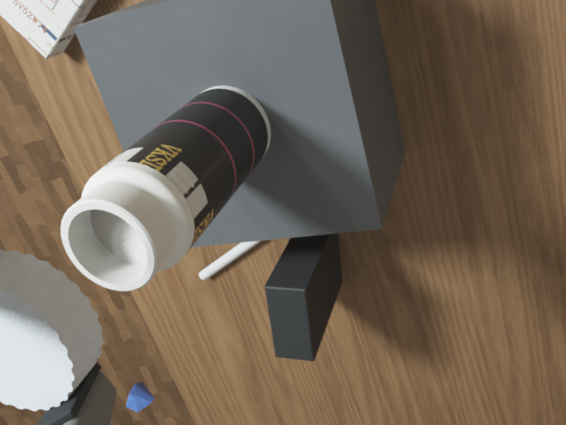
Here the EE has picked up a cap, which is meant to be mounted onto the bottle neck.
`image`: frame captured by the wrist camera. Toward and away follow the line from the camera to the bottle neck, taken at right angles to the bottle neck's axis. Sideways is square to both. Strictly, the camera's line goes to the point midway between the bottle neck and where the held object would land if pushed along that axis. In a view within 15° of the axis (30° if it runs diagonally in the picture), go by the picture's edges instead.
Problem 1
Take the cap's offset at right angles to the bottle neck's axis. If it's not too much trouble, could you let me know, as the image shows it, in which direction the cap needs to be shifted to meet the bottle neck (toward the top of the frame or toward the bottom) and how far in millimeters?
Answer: Toward the bottom of the frame, 0.7 mm

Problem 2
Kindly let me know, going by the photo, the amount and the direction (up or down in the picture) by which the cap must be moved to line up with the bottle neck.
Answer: Down, 0.7 mm

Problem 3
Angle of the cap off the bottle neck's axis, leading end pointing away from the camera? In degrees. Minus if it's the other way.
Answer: 0

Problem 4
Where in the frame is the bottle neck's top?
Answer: (107, 248)

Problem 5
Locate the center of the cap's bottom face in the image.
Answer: (33, 315)

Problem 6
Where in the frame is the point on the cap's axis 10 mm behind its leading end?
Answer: (4, 344)

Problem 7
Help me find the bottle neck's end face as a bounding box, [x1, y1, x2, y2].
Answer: [61, 202, 154, 290]

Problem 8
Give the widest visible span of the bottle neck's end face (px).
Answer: 105

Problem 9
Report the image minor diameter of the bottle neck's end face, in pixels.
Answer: 73

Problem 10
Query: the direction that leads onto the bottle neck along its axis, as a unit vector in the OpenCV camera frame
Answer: [0.28, -0.47, 0.83]

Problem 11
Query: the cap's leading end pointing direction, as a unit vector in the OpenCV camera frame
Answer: [0.28, -0.47, 0.83]

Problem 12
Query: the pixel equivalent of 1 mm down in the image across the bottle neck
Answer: 3.7

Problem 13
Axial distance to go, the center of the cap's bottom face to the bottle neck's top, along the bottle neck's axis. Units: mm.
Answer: 31.0 mm

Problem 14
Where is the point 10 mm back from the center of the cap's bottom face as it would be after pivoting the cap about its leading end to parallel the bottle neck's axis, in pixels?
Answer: (4, 344)

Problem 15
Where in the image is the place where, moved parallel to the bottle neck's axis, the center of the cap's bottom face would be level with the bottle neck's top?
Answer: (105, 246)
